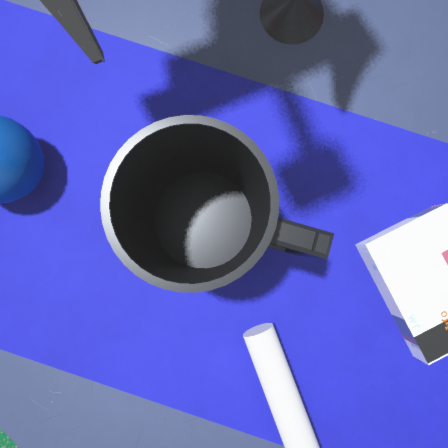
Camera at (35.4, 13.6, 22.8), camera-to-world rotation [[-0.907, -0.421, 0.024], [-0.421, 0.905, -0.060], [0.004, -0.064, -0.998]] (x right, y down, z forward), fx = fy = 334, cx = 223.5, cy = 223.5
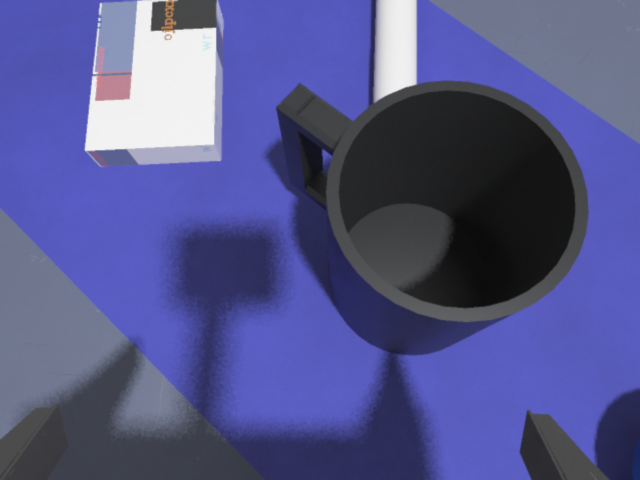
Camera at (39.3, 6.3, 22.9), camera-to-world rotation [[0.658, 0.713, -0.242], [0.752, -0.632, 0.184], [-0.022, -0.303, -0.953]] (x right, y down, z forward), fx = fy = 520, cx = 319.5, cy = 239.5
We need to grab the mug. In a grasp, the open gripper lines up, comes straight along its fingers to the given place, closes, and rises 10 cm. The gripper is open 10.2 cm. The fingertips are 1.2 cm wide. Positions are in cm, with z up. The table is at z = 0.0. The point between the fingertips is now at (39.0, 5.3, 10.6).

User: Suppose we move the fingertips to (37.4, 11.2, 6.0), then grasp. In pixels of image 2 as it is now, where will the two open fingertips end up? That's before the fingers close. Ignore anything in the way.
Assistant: (253, 259) and (558, 260)

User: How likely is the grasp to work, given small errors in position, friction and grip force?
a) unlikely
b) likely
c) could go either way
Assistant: b

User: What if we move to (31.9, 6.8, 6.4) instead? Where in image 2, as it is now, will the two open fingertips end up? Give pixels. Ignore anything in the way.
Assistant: (50, 221) and (351, 222)

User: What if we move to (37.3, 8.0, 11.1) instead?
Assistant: (111, 284) and (553, 287)
